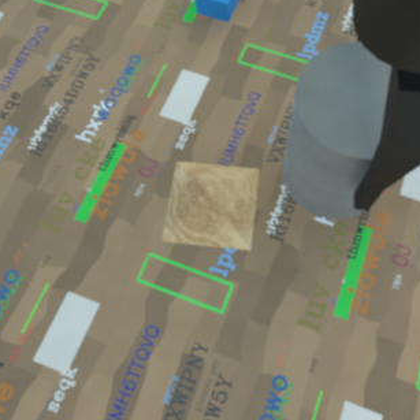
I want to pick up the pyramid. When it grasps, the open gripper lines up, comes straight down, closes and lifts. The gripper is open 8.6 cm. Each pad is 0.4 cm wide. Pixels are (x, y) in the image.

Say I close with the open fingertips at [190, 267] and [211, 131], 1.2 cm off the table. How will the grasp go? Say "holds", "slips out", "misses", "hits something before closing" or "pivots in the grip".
slips out
